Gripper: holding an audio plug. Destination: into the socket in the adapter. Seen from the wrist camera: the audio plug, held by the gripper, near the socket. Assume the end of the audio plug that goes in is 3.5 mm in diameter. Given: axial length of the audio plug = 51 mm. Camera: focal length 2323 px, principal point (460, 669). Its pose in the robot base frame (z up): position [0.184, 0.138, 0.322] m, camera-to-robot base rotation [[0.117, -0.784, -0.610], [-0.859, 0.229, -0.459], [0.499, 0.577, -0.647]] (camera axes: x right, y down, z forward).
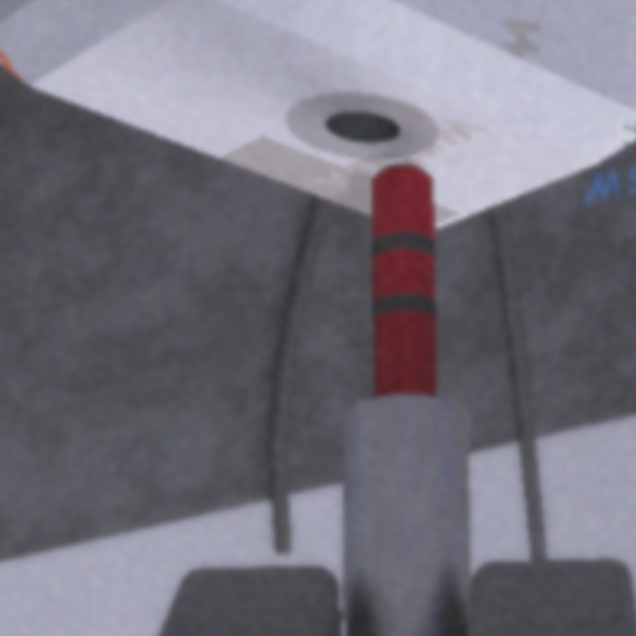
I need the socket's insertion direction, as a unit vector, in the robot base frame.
[0.65, -0.38, -0.66]
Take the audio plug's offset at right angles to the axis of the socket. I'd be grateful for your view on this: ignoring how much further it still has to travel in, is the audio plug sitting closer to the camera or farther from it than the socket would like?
farther
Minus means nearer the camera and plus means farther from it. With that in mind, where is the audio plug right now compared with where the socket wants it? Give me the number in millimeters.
+2 mm
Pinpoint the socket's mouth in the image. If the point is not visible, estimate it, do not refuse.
(362, 126)
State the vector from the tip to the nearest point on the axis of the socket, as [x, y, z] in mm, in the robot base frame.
[1.7, 2.8, 0.0]
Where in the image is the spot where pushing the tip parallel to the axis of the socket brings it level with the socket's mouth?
(404, 148)
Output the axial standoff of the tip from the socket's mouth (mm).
1 mm
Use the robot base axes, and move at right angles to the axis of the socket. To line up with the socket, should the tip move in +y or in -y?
+y
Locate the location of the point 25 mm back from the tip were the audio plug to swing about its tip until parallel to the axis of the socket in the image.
(365, 614)
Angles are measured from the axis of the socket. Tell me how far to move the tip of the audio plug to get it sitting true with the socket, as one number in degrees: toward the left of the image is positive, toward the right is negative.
-5°
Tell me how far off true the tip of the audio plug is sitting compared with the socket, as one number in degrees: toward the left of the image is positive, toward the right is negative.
5°
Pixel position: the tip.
(402, 172)
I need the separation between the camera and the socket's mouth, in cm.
12.9 cm
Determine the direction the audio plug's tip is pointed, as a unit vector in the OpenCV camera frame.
[-0.02, -0.98, 0.20]
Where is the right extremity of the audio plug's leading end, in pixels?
(424, 172)
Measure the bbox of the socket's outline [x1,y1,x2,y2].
[324, 109, 401, 143]
